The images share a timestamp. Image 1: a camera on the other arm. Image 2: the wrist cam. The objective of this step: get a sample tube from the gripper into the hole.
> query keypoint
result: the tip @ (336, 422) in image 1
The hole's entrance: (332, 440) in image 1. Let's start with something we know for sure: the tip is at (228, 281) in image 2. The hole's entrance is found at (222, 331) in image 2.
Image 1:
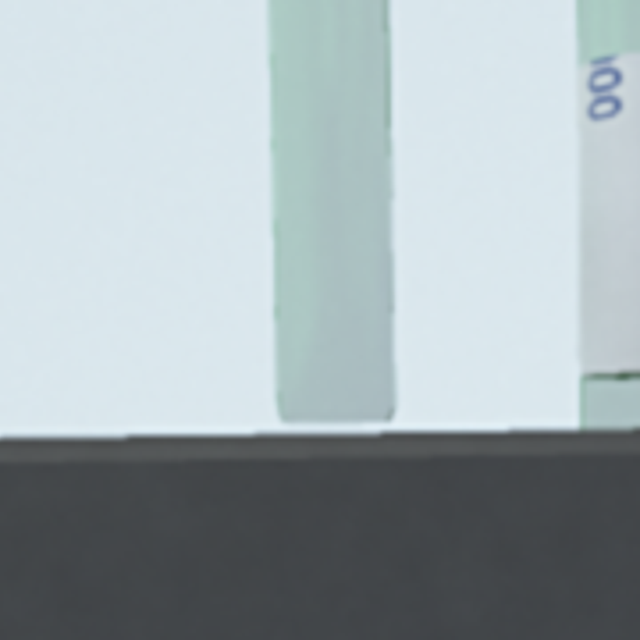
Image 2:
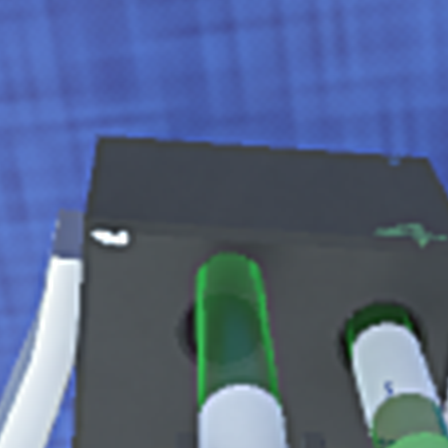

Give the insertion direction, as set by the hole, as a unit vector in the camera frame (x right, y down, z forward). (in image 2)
[0.02, -0.43, 0.90]

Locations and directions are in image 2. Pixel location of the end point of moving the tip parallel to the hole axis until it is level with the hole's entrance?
(228, 277)

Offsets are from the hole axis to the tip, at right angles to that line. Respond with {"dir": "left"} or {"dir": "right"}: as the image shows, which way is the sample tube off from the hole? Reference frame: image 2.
{"dir": "right"}

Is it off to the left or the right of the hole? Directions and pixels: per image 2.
right

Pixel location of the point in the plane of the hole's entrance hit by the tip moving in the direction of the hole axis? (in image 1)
(337, 442)

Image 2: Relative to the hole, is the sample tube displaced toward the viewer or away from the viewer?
Toward the viewer

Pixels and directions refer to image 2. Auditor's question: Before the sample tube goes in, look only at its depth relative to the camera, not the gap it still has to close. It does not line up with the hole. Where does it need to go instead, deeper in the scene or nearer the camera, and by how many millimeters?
Deeper in the scene, 8 mm

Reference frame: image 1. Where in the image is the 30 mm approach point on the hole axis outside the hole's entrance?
(324, 13)

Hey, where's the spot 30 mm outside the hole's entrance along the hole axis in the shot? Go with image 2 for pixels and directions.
(229, 428)

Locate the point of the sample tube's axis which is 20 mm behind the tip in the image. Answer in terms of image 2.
(233, 340)

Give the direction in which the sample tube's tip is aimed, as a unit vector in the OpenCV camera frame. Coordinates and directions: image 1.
[0.01, 1.00, 0.07]

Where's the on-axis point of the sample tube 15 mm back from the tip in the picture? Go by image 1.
(333, 226)

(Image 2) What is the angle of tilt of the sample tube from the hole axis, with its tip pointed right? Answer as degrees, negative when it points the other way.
0.0
